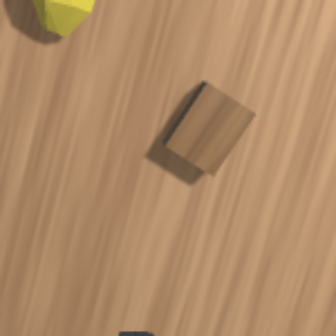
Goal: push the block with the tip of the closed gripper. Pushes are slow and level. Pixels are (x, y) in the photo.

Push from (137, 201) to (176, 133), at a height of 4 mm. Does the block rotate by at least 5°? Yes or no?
Yes
